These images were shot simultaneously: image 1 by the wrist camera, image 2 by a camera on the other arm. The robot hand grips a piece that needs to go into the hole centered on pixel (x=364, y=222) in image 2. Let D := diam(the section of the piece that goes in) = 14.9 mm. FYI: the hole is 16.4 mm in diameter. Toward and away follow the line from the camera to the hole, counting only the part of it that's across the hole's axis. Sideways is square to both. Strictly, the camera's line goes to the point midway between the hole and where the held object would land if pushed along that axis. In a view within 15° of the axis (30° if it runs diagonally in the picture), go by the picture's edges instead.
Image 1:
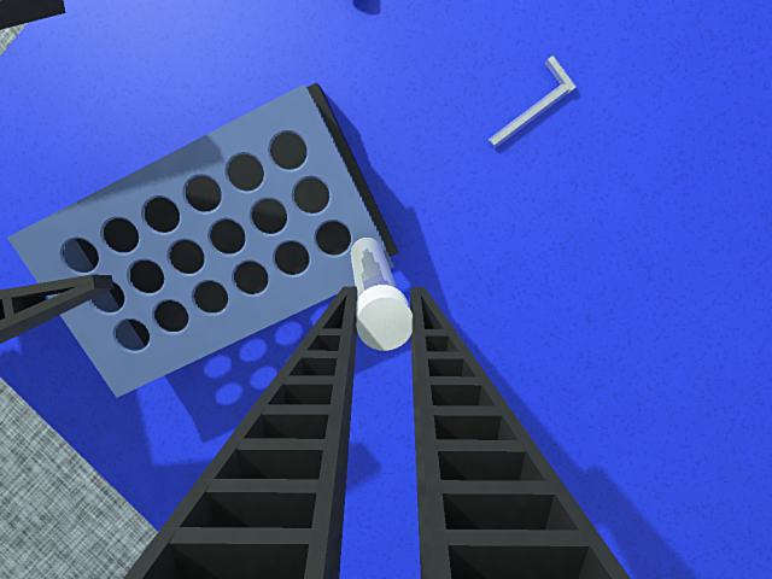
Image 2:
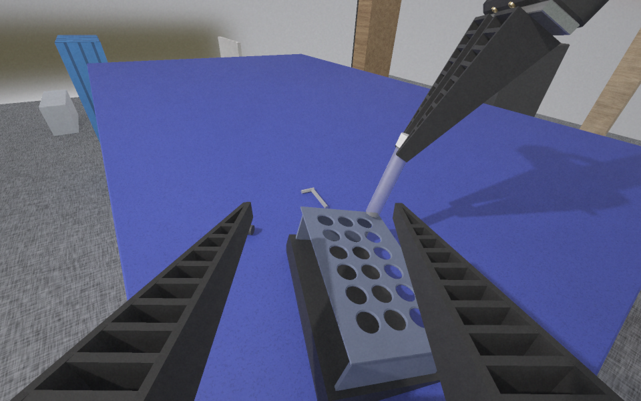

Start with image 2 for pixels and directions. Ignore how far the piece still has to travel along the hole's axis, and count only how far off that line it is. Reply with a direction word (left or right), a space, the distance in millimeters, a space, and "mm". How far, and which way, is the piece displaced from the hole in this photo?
right 3.0 mm

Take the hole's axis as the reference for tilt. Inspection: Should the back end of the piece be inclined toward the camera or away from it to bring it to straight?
The back end should be inclined 5° toward the camera.

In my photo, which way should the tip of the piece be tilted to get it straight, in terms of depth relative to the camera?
Away from the camera

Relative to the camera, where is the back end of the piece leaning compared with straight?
Away from the camera

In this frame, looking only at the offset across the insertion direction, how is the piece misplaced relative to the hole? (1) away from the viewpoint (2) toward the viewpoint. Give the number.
1

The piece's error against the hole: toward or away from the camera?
Away

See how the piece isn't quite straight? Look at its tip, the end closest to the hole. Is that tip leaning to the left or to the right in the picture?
Left

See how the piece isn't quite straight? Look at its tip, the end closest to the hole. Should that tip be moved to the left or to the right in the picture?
Right
